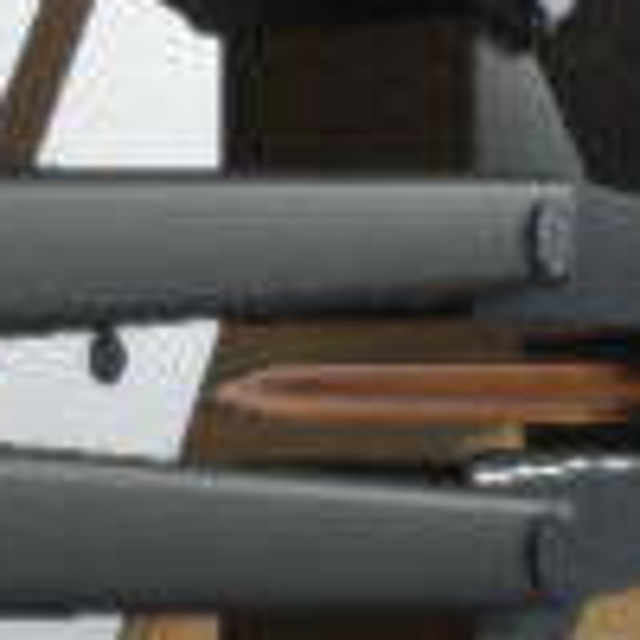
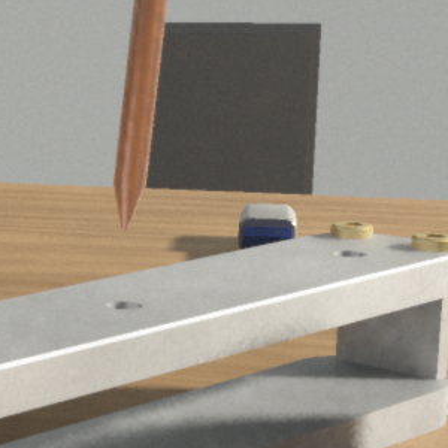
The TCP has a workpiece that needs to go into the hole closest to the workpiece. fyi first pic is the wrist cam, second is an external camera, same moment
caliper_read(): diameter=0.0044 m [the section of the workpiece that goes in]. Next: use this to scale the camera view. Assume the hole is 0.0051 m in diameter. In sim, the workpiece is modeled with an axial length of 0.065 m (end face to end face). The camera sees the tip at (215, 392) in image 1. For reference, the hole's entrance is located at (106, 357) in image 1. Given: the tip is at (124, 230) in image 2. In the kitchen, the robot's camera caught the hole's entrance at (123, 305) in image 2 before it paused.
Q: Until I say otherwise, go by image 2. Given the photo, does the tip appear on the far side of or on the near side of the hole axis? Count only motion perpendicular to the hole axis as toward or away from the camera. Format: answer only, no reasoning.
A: near side

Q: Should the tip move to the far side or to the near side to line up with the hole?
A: far side

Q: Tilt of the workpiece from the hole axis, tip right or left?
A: left

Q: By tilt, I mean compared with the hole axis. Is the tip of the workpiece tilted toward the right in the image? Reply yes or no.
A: no

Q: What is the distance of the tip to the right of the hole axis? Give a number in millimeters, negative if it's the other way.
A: -0.3

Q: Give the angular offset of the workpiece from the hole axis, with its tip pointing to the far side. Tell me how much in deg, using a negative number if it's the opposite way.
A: 2
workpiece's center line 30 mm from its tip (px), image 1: (533, 392)
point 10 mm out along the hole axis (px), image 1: (197, 355)
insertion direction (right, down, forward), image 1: [-0.87, 0.01, 0.49]
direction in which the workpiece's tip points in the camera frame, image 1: [-0.91, 0.00, 0.41]
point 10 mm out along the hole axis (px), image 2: (125, 237)
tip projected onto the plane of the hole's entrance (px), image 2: (121, 310)
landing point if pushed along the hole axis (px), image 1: (110, 393)
